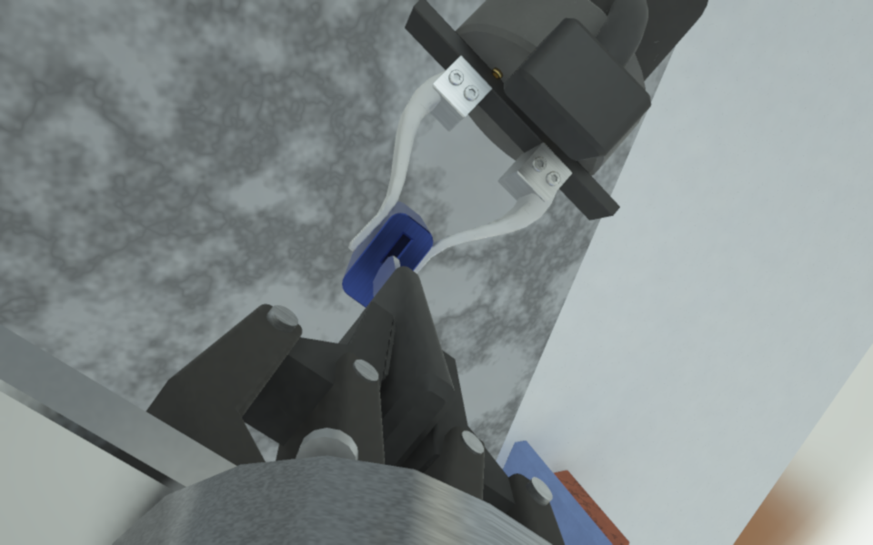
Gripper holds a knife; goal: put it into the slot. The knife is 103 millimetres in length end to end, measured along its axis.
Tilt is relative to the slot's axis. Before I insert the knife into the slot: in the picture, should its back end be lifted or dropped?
Lifted

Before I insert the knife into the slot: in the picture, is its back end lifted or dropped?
Dropped

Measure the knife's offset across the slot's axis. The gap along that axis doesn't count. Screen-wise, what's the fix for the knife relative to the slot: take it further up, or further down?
Take it further up on the screen.

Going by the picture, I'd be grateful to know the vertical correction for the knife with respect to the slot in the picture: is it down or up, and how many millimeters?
Up, 4.3 mm

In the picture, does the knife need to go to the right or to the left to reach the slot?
It needs to go to the right.

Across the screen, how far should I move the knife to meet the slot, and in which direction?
4.0 mm to the right

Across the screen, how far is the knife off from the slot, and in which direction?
4.0 mm to the left

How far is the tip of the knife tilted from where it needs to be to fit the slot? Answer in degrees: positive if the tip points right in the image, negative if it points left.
-2°
